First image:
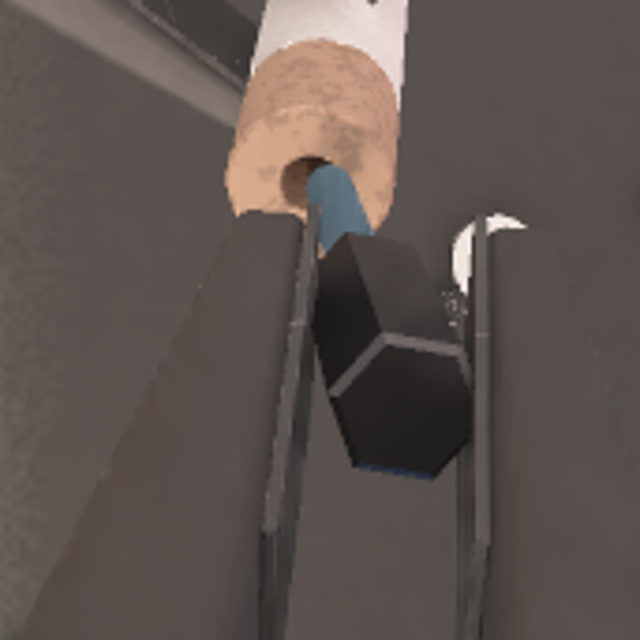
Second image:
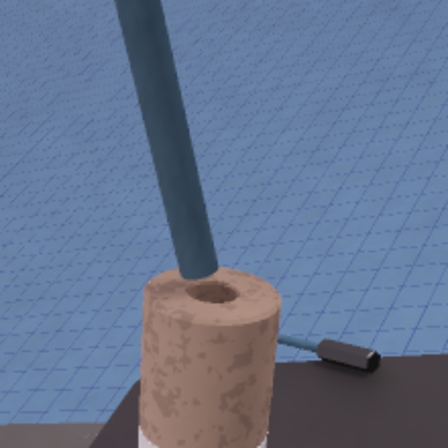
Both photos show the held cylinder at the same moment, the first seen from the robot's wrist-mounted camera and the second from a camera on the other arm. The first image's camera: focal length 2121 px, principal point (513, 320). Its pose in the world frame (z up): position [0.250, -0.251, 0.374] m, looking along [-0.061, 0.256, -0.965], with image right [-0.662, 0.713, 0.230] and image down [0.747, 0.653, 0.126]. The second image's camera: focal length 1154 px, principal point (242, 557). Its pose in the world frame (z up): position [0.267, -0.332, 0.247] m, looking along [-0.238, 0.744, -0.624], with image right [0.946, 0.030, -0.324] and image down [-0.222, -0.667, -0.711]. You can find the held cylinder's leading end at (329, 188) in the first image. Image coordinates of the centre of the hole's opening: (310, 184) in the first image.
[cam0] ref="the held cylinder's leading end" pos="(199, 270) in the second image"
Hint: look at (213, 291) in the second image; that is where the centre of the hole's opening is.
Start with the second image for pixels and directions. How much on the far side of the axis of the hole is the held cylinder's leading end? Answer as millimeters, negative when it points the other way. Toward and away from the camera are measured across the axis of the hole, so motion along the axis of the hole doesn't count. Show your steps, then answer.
The second image: leading end at (199, 270), hole at (213, 291)
The first image: leading end at (329, 188), hole at (310, 184)
Let g be the gap along the axis, d the offset away from the second image's camera, and s the offset to the right in the second image
s ≈ -1.5 mm
In the second image it looks 2.0 mm out along the axis: 0.92 g + 0.4 d = 2.0
In the first image it looks 1.7 mm across the axis (right is positive): 0.84 d - 0.54 s = 1.7
Solving: g = 1.7 mm, d = 1.1 mm
Answer: 1.1

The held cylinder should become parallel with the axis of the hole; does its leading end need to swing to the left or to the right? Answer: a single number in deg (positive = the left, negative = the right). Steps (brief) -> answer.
Leading end at (199, 270)
20 mm back along its center line: (154, 73)
If it were straight, that would be at (212, 65)
The difference has a component of 57.1 px to the left
At about 10.83 px/mm, that's 57.1 / 10.83 = 5.3 mm
Its rear end leans asin(5.3 / 20) = 15° that way, so its leading end points to the right
Answer: 15

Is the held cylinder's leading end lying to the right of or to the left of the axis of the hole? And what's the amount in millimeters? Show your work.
Leading end at (199, 270), hole at (213, 291)
Gap along the axis ≈ 1.8 mm
Pushed straight in, it lands at (198, 286)
Its miss has a component of 14.9 px to the left
Scale that way ≈ 9.65 px/mm
Offset = 14.9 / 9.65 = 1.5 mm
Answer: Left, 1.5 mm

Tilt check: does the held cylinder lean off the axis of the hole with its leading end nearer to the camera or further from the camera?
Further
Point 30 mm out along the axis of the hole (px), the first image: (283, 356)
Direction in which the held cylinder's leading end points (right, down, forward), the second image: [0.18, 0.75, 0.63]
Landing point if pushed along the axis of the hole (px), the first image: (330, 180)
